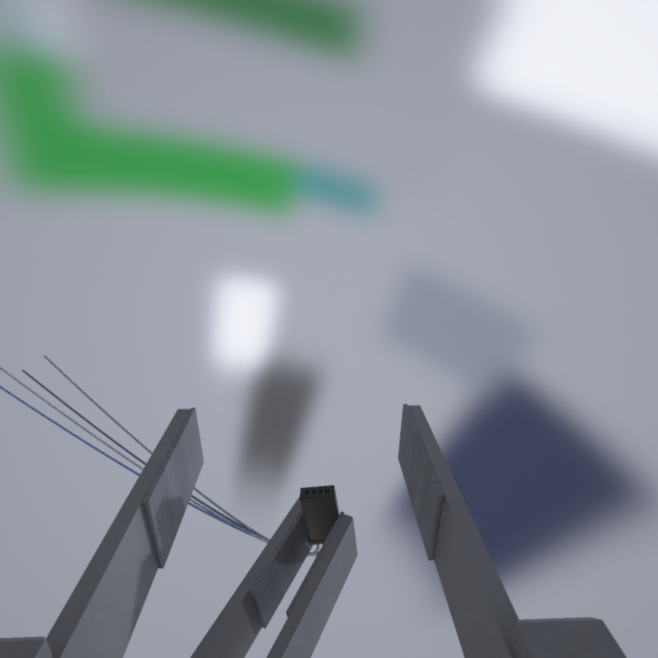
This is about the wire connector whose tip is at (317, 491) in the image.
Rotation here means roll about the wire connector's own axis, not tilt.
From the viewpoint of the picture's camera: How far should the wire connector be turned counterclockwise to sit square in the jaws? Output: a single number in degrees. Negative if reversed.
-28.4
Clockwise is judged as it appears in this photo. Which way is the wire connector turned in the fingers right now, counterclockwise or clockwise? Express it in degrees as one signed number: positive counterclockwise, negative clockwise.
28.4
